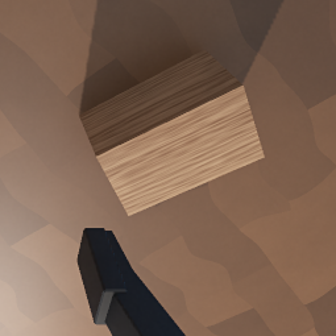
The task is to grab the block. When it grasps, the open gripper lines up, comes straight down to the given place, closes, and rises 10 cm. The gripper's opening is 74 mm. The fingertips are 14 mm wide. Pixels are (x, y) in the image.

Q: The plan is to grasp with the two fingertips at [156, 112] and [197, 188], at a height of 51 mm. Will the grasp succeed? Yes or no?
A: Yes
